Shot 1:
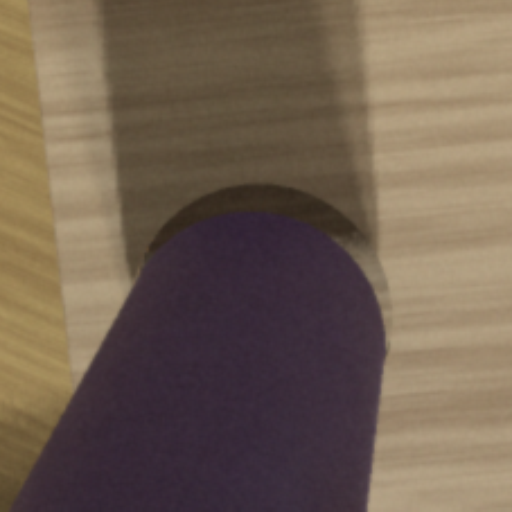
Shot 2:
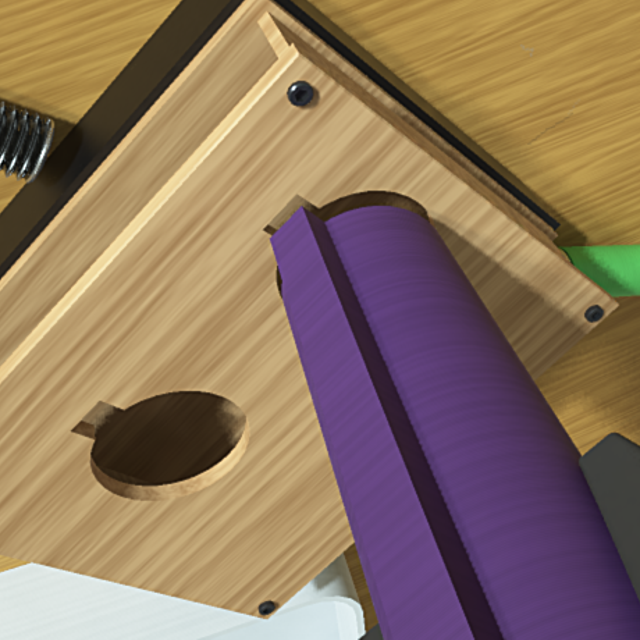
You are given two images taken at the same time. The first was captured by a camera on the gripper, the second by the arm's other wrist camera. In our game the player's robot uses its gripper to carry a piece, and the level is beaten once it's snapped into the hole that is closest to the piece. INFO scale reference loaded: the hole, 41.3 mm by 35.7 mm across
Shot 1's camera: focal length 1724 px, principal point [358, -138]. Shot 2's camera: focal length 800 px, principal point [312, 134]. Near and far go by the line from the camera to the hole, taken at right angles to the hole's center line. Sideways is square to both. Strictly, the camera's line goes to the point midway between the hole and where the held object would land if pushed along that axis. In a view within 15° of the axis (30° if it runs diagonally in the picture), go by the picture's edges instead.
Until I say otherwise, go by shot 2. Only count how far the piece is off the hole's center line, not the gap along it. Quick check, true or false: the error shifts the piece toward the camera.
True

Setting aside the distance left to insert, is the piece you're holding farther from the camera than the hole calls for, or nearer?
Nearer

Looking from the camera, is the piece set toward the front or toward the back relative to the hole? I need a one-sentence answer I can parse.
It is set toward the front.

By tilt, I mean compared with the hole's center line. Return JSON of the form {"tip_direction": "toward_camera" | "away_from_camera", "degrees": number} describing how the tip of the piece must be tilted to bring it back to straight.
{"tip_direction": "toward_camera", "degrees": 5}

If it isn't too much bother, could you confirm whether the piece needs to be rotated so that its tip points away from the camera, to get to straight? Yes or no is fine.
No

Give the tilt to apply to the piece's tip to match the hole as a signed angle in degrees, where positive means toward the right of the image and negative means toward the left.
-2°

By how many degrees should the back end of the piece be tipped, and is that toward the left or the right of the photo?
2°, toward the right.

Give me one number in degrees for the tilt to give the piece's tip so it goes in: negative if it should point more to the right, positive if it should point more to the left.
+2°
